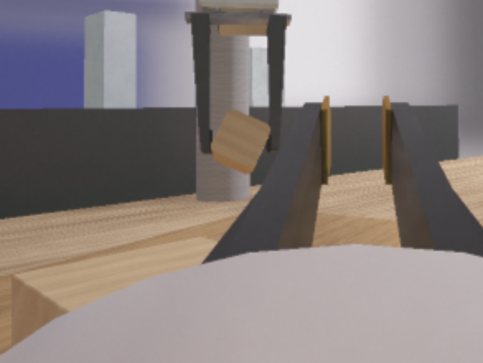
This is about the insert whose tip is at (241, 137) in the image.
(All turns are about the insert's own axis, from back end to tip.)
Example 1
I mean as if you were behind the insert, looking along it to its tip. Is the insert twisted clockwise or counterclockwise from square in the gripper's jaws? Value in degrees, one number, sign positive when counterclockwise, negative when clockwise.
26
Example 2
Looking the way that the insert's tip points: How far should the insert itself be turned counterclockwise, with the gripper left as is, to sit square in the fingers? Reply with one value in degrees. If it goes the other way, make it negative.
-26
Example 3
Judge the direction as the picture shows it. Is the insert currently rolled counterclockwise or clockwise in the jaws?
Clockwise
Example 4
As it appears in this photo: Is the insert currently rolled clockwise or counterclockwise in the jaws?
Clockwise
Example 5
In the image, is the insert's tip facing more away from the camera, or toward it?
Toward
